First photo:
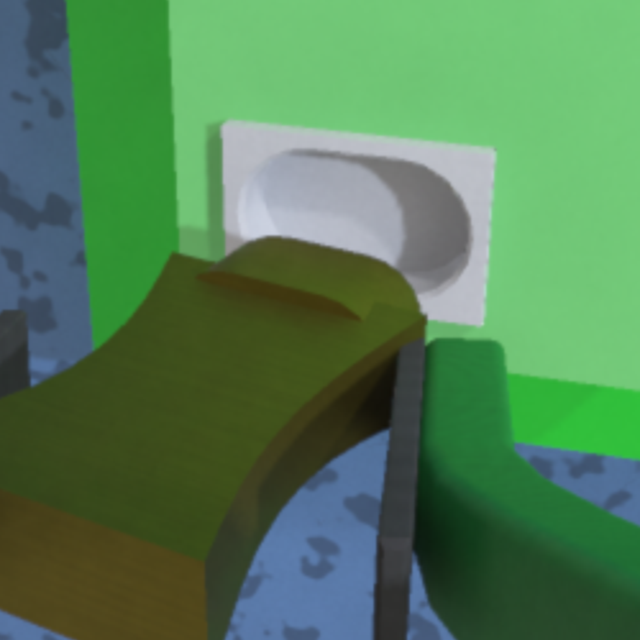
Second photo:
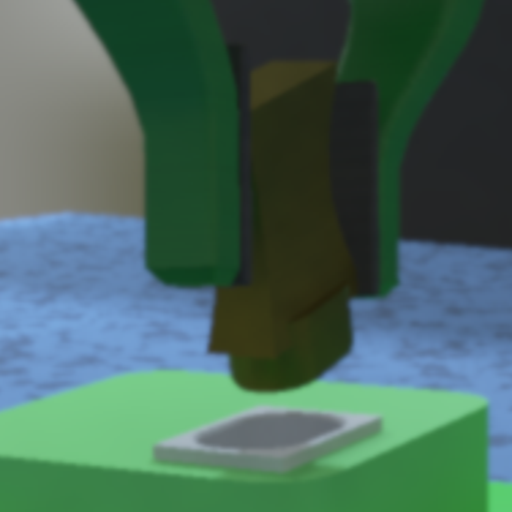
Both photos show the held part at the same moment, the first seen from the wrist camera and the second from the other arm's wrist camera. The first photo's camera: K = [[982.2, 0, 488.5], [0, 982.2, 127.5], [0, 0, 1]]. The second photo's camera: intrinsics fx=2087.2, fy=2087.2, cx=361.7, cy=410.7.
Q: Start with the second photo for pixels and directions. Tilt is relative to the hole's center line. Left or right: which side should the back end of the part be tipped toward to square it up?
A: Right

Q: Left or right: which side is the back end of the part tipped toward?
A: Left

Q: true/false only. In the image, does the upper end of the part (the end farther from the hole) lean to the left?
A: true

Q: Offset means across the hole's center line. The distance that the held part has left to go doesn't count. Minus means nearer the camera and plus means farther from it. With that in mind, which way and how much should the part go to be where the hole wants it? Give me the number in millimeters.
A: +2 mm

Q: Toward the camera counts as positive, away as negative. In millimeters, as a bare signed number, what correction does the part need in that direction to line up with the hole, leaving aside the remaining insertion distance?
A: -2

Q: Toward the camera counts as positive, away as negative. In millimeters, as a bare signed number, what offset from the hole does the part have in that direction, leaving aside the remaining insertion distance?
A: 2

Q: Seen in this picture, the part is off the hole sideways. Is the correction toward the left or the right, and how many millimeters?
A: Toward the left, 3 mm

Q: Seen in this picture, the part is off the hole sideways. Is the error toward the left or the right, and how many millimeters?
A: Toward the right, 3 mm

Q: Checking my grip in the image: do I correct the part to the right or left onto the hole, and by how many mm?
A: Left, 3 mm

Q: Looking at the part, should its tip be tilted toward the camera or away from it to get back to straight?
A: toward

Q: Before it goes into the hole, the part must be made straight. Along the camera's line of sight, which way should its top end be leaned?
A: Away from the camera

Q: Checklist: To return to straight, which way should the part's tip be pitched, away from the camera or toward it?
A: The tip should be pitched 10° toward the camera.
